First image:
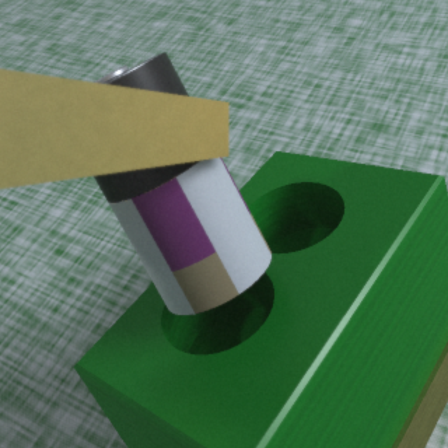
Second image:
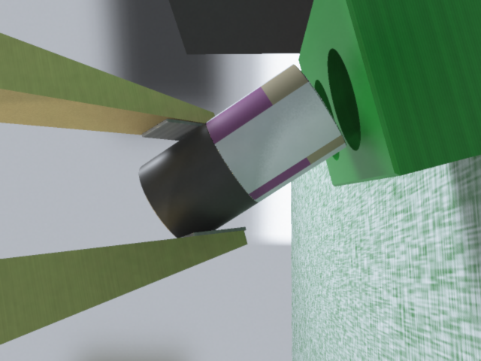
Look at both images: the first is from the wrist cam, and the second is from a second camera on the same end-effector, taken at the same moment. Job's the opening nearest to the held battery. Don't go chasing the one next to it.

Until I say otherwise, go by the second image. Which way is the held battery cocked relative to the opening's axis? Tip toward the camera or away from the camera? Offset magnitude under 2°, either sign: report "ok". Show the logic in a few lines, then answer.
If it were straight, the held battery would be seen about 80° from end-on
It's seen about 85° from end-on
Its back end leans 85 - 80 = 5° away from the camera, so its tip points toward the camera
=> toward
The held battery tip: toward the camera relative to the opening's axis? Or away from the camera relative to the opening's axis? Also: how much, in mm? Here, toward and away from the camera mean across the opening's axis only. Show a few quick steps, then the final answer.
The second image: tip at [320, 105], opening at [342, 100]
The first image: tip at [219, 279], opening at [216, 304]
Let g be the gap along the axis, d the offset away from the second image's camera, and s the offset downward in the second image
s ≈ -0.4 mm
In the second image it looks 5.9 mm out along the axis: 0.98 g + 0.21 d = 5.9
In the first image it looks 3.0 mm across the axis (right is positive): 0.92 d - 0.39 s = 3.0
Solving: g = 5.4 mm, d = 3.1 mm
=> away, 3.1 mm
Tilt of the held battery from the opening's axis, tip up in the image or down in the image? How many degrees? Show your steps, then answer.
Tip at [320, 105]
50 mm back along its center line: [167, 205]
If it were straight, that would be at [139, 154]
The difference has a component of 57.4 px down in the image
At about 3.65 px/mm, that's 57.4 / 3.65 = 15.7 mm
Its back end leans asin(15.7 / 50) = 18° that way, so its tip points up in the image
=> up, 18°
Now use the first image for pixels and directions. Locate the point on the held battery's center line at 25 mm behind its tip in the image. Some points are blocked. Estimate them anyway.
[166, 182]
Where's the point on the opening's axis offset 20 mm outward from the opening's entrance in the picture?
[185, 238]
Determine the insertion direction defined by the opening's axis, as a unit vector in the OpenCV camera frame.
[0.35, 0.82, 0.45]
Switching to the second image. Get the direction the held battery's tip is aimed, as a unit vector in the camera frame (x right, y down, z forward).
[0.83, -0.54, -0.14]
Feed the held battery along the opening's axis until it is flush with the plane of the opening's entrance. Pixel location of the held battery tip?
[340, 99]
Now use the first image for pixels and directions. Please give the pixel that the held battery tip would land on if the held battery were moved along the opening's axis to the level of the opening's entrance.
[227, 296]
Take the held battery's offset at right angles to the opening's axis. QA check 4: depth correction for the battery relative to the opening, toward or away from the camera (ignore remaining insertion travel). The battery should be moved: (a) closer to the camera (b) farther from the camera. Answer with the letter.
a
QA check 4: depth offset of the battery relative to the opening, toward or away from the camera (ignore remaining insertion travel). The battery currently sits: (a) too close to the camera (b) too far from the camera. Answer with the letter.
b
